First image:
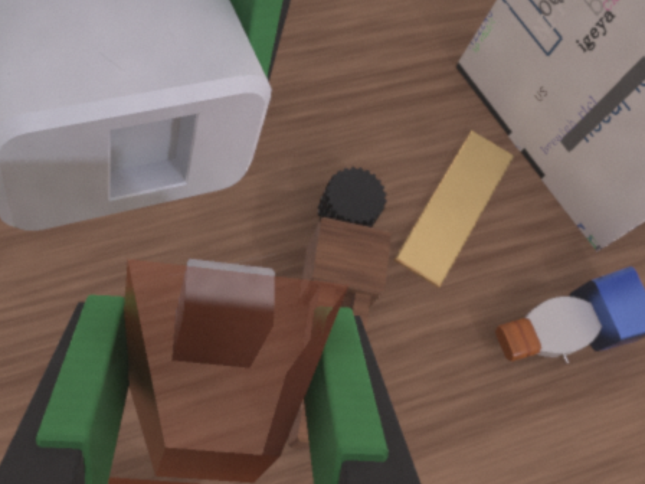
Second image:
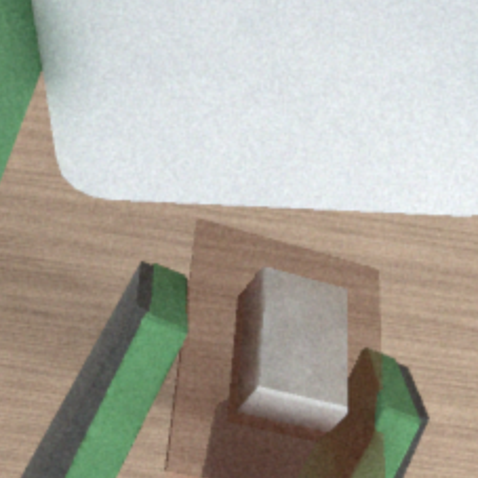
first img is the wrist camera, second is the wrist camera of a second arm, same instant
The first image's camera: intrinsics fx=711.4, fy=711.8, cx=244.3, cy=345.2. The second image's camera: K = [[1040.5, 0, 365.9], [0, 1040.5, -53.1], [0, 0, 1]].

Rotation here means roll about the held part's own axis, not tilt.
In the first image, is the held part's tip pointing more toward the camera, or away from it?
Away
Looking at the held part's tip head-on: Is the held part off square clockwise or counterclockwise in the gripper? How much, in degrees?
Counterclockwise, 8°
